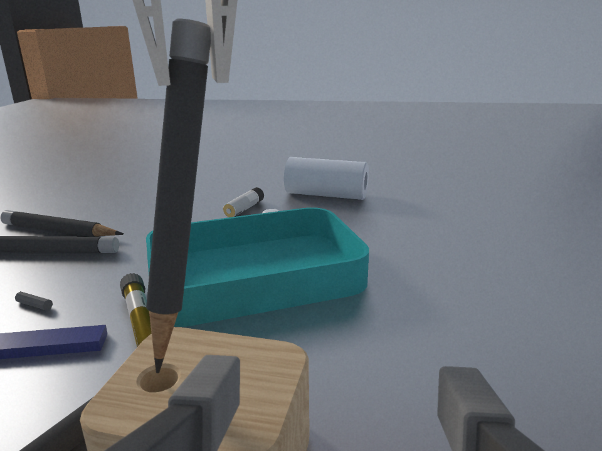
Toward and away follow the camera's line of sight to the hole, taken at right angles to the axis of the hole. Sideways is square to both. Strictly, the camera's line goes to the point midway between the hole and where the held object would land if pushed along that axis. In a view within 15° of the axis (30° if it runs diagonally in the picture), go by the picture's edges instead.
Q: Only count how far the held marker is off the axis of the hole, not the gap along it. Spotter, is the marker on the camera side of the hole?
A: Yes

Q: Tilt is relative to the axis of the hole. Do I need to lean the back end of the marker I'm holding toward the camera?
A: Yes.

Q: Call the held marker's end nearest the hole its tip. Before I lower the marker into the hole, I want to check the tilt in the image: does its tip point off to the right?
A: No

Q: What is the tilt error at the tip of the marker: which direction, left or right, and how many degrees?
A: Left, 13°

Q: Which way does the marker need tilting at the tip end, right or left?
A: Right
